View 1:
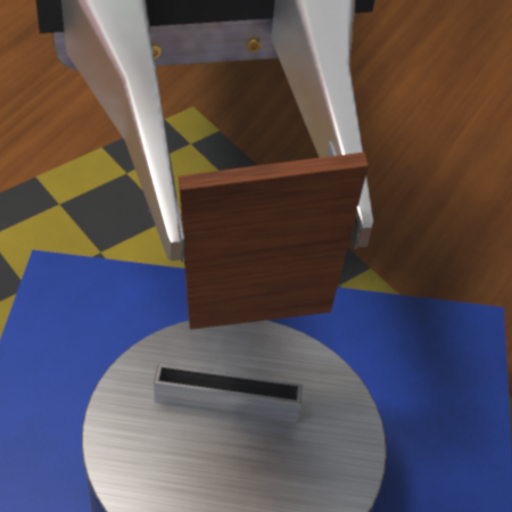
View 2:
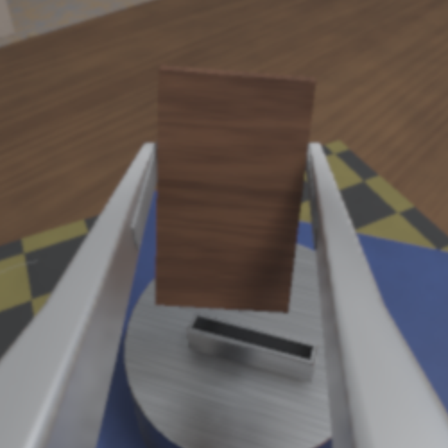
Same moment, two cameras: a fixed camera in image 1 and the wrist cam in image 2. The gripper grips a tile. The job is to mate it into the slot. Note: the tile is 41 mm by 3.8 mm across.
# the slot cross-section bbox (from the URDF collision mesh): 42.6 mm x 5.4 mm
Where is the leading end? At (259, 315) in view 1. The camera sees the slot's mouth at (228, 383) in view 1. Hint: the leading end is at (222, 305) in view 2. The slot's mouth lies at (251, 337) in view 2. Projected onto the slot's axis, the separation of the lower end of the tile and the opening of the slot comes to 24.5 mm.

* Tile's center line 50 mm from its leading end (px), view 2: (232, 157)
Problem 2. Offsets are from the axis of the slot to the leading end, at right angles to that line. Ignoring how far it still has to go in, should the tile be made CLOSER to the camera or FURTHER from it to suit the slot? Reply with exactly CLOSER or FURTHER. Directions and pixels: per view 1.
CLOSER
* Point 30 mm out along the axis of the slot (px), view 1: (232, 322)
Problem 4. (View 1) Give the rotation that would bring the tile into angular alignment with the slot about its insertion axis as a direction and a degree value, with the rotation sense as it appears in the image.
clockwise 16 deg
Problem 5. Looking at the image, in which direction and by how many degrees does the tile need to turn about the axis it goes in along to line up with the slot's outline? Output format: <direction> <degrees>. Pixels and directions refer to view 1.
clockwise 16
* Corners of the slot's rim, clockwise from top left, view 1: (161, 367), (298, 386), (296, 400), (158, 381)
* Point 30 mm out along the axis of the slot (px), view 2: (251, 278)
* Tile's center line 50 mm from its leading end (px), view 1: (267, 227)
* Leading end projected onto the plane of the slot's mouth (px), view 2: (224, 352)
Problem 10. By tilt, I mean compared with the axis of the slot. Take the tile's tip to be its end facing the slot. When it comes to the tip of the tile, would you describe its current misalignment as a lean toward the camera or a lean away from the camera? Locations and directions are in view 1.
Away
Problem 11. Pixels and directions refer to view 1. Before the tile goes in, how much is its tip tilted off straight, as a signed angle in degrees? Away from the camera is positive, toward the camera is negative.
+14°
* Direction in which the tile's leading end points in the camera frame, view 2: [-0.08, 0.94, 0.32]
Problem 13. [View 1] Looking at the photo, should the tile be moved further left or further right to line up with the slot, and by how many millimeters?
Further left, 7.3 mm
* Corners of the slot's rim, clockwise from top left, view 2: (197, 315), (313, 346), (310, 360), (191, 328)
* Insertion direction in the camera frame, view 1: [0.03, 0.61, 0.79]
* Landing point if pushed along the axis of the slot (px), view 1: (253, 365)
